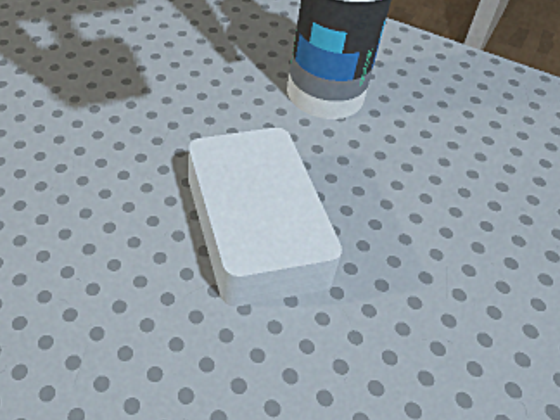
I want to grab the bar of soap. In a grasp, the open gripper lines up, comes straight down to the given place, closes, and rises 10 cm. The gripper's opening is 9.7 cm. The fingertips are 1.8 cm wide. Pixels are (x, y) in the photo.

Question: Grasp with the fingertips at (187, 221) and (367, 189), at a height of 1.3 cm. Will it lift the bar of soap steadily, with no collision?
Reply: Yes.
